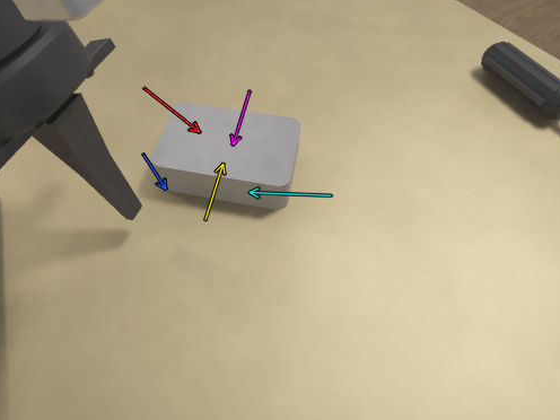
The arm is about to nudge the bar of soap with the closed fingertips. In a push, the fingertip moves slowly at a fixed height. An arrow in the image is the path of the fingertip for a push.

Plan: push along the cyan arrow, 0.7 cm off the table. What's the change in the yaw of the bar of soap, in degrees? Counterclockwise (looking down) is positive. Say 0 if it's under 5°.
-22

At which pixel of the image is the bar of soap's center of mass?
(228, 153)
